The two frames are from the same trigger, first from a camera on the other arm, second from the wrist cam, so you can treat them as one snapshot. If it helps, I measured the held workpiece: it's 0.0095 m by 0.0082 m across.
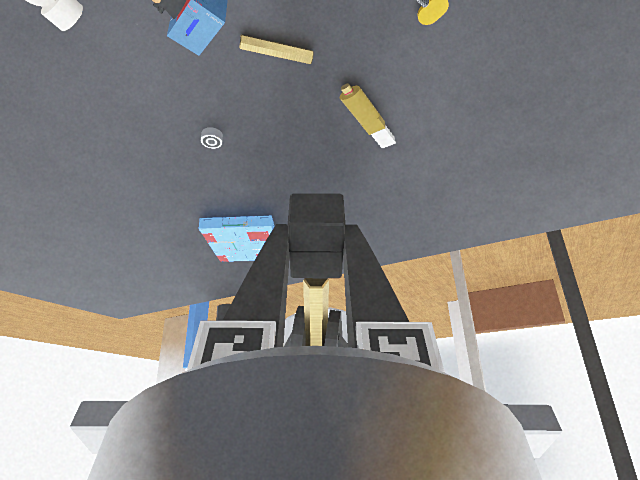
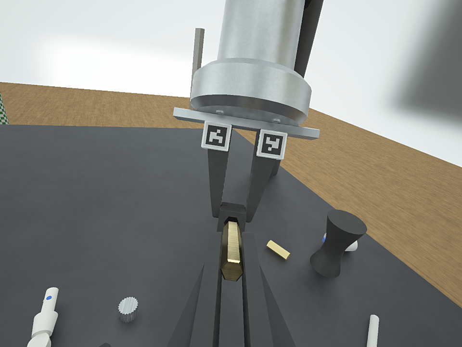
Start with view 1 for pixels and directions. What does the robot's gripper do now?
It's lined up and straight, so guide it straight in.
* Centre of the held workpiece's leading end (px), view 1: [316, 279]
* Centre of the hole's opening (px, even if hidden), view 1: [316, 262]
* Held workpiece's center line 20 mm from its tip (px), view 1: [316, 312]
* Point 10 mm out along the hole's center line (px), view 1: [316, 281]
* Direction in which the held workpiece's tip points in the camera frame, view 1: [0.00, -0.73, -0.68]
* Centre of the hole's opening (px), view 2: [231, 223]
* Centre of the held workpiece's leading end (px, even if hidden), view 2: [231, 228]
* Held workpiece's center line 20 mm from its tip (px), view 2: [231, 241]
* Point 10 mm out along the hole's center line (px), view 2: [231, 229]
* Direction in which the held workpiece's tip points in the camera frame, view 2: [0.00, -0.09, 1.00]
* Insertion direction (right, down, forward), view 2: [0.00, -0.09, 1.00]
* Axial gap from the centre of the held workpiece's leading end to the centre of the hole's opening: 8.7 mm
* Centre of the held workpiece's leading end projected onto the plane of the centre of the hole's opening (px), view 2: [231, 223]
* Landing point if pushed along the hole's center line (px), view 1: [316, 262]
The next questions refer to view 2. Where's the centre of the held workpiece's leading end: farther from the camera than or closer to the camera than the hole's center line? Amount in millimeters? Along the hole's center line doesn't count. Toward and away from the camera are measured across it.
0.0 mm
